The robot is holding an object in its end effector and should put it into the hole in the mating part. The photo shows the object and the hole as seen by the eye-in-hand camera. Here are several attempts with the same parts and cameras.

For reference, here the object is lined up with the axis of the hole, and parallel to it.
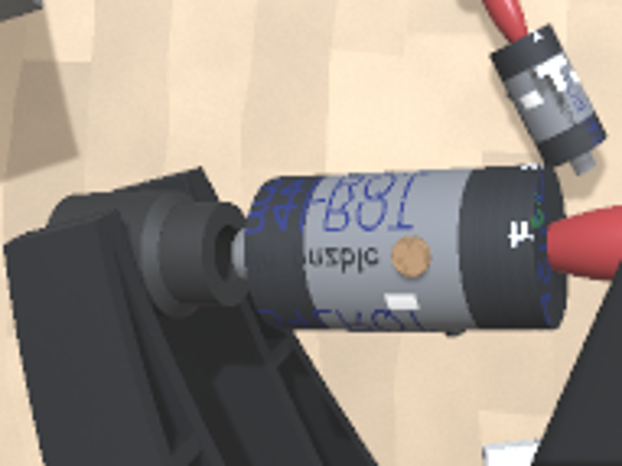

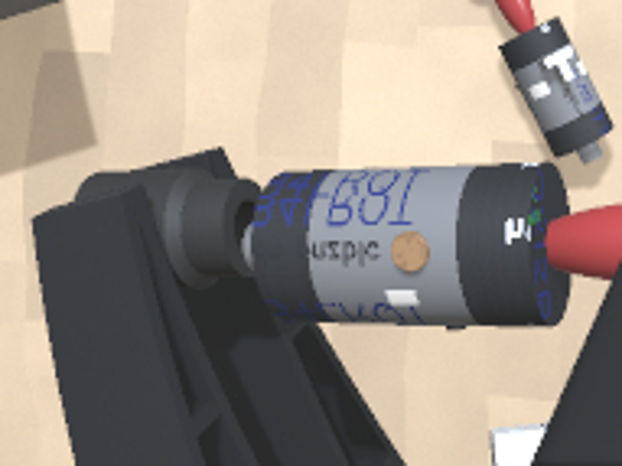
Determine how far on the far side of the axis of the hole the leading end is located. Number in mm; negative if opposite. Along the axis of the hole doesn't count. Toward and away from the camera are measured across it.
-2.9

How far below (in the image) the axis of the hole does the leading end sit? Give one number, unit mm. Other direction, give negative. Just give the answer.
+2.1

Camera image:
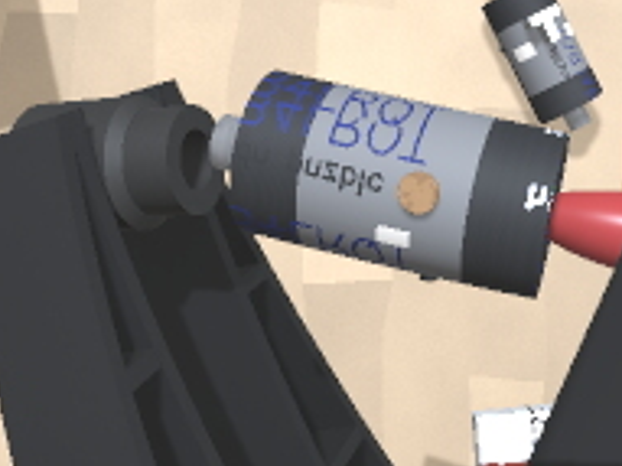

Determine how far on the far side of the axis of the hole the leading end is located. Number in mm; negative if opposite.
-1.0

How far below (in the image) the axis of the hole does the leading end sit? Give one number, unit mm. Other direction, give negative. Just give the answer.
-1.8

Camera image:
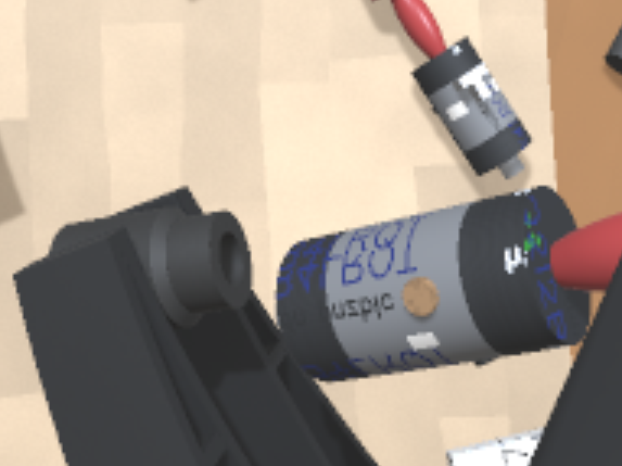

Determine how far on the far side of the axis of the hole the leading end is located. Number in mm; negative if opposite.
+1.6

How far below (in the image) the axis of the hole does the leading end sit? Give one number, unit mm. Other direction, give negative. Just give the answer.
+7.6

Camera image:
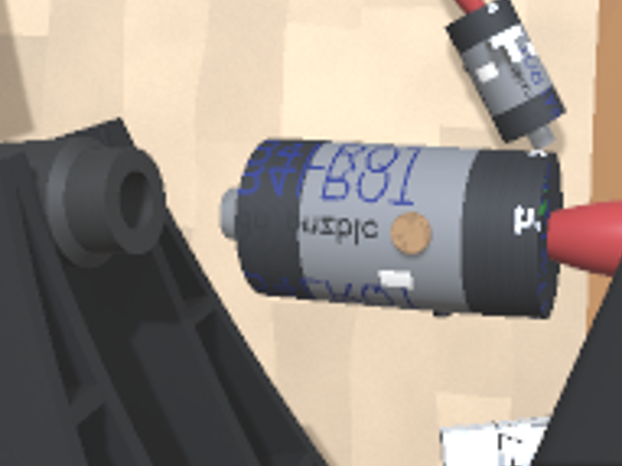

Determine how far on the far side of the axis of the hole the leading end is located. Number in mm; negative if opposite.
+3.6

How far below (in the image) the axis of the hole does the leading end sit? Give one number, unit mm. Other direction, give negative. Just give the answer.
+1.7

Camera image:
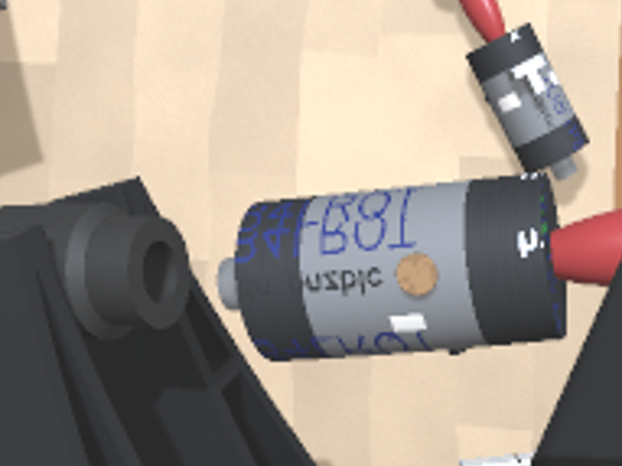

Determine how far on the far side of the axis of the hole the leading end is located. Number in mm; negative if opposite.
+4.8

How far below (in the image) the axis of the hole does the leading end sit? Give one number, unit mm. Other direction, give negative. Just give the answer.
+1.2

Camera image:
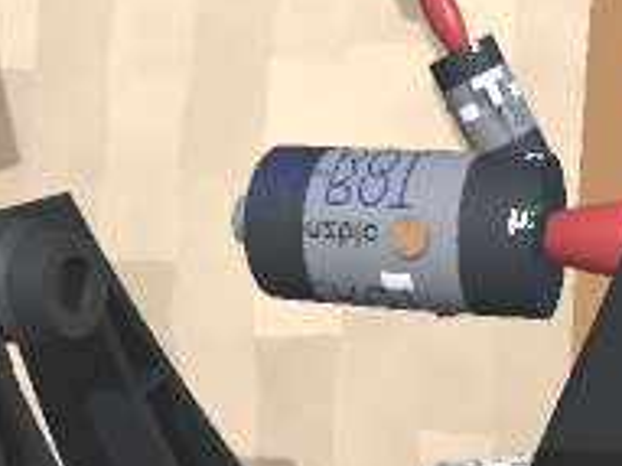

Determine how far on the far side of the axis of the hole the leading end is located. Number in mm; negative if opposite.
+9.3

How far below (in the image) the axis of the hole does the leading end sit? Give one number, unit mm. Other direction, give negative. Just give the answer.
-7.6

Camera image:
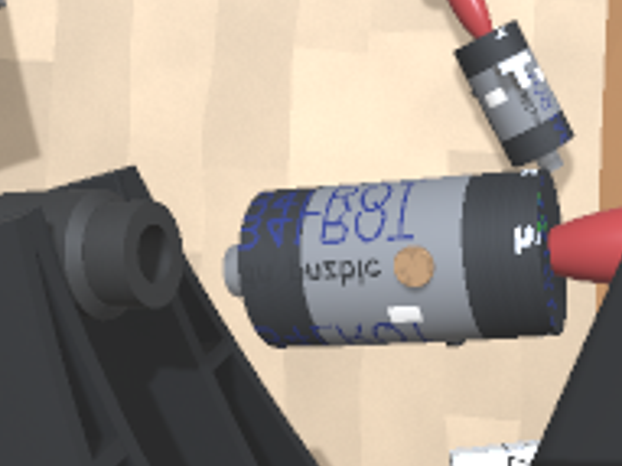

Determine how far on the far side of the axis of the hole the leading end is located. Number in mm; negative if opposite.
+3.2

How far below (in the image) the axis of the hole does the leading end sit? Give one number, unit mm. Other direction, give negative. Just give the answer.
+1.8
